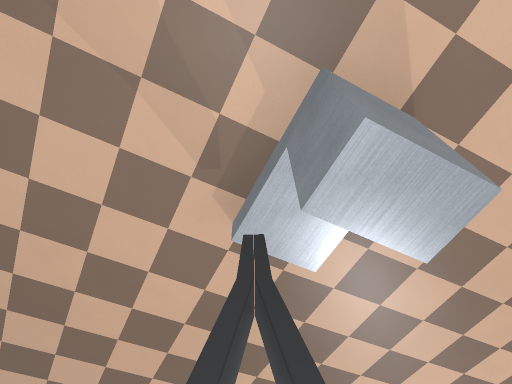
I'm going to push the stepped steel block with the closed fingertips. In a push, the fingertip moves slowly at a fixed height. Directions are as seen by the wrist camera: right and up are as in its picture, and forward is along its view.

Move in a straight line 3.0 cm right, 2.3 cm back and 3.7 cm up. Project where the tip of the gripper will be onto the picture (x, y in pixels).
(337, 160)

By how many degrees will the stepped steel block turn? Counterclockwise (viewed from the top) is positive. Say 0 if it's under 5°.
-22
